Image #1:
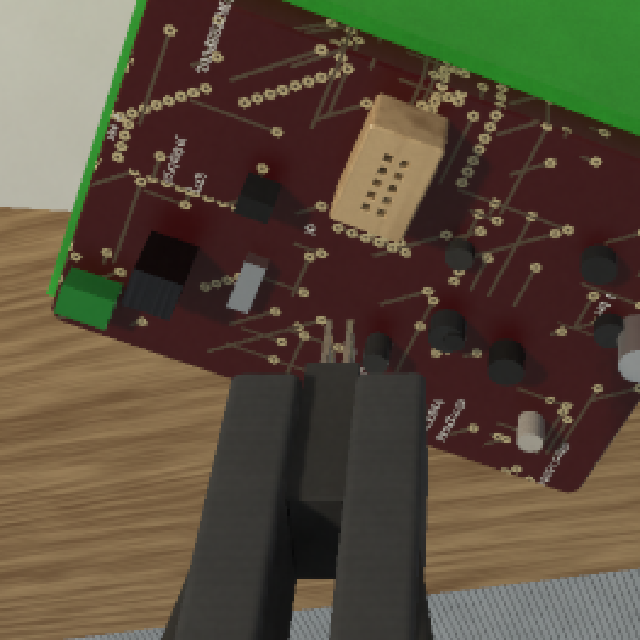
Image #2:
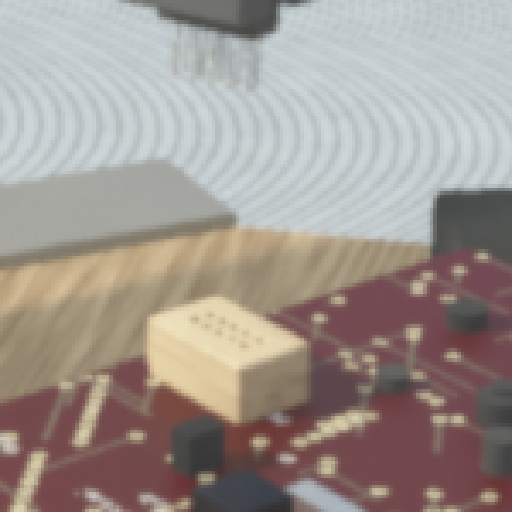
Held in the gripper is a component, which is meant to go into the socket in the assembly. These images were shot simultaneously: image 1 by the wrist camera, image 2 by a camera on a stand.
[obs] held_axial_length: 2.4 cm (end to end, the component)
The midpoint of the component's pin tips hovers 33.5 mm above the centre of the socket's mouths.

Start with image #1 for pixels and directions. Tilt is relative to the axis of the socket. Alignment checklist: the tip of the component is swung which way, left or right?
left

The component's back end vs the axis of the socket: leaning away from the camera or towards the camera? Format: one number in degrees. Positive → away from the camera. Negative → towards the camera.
1

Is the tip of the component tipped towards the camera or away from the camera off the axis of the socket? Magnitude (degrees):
1° towards

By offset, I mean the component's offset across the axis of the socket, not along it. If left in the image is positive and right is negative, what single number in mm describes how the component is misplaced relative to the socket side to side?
+0.6 mm

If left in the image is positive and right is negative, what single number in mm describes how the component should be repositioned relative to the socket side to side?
-0.6 mm

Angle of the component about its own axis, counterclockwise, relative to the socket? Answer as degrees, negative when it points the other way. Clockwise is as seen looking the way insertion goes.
22

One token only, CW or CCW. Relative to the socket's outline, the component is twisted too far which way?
CCW

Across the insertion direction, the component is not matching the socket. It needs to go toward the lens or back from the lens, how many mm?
Back from the lens, 1.9 mm.
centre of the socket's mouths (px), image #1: [385, 186]
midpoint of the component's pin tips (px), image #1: [342, 351]
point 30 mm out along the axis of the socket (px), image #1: [349, 341]
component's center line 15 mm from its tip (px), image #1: [329, 460]
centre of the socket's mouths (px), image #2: [228, 329]
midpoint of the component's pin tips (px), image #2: [213, 82]
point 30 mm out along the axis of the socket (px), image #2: [228, 111]
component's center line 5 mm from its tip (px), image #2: [216, 43]
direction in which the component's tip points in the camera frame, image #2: [-0.10, 0.91, 0.41]
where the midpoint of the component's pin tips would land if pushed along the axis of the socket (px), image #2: [214, 326]
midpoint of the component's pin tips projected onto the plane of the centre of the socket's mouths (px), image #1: [383, 175]
